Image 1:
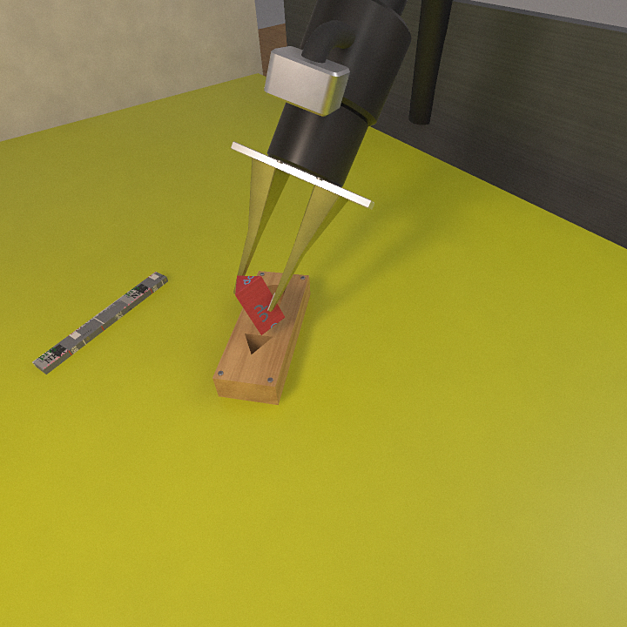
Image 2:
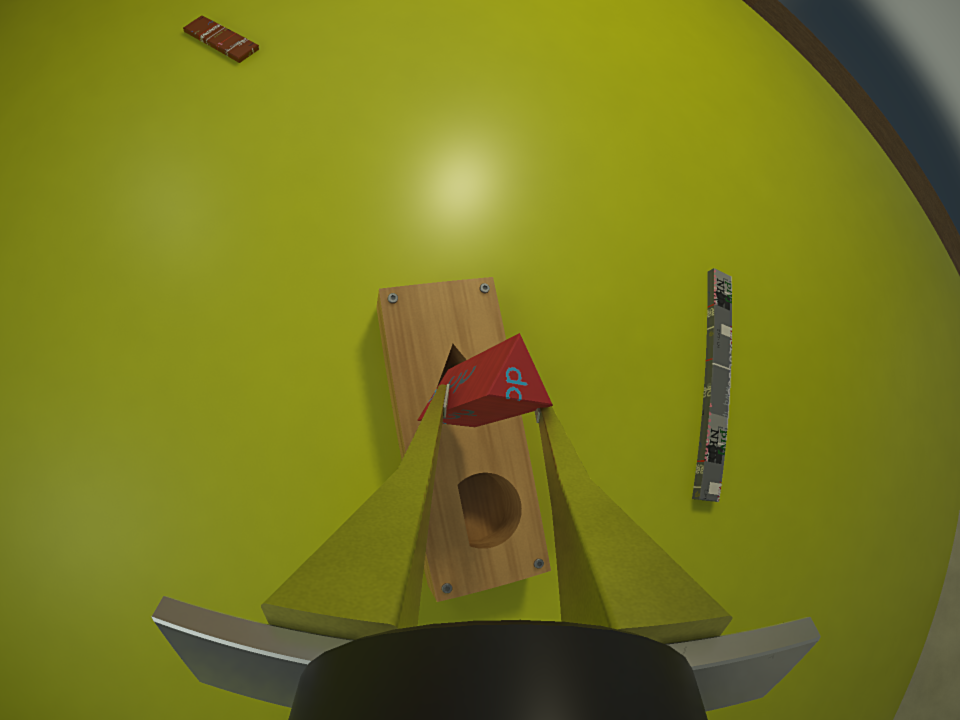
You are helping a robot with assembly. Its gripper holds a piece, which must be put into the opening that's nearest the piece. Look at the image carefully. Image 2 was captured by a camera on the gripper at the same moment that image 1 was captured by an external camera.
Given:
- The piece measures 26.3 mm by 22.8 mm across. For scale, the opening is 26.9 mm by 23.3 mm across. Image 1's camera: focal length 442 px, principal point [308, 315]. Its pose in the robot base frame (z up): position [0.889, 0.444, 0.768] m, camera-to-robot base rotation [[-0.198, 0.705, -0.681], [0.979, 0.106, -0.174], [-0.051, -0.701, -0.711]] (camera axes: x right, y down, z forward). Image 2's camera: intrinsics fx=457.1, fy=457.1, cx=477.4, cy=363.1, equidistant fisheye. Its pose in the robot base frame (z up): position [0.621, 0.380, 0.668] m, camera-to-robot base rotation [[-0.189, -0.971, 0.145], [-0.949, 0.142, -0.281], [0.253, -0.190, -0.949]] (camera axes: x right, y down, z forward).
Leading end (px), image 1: [269, 322]
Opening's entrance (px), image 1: [256, 341]
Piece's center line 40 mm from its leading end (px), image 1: [249, 290]
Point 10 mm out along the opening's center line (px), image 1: [254, 334]
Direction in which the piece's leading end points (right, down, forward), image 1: [0.36, 0.68, 0.64]
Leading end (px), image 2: [446, 405]
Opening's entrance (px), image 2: [459, 377]
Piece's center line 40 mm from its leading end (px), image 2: [503, 384]
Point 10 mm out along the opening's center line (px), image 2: [464, 373]
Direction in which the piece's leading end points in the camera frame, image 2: [-0.53, 0.26, 0.81]
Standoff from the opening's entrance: 12.8 mm
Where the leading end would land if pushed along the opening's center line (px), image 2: [441, 408]
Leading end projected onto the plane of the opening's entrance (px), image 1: [271, 332]

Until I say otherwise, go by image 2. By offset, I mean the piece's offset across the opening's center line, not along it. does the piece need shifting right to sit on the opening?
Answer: yes

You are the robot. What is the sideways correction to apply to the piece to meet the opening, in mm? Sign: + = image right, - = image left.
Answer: +7.9 mm

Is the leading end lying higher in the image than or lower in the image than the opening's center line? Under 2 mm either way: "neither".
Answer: Lower

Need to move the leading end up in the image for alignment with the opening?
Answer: Yes

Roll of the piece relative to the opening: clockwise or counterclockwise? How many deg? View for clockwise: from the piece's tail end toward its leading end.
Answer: Clockwise, 14 deg

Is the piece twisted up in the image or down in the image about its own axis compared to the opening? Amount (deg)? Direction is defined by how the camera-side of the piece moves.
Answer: Up, 14 deg

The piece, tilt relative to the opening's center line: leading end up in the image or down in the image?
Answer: Down

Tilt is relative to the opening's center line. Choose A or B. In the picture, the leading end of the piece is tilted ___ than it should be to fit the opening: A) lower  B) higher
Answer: A

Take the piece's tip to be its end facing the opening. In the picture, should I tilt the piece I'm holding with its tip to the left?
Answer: No

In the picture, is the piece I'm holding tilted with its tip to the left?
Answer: Yes
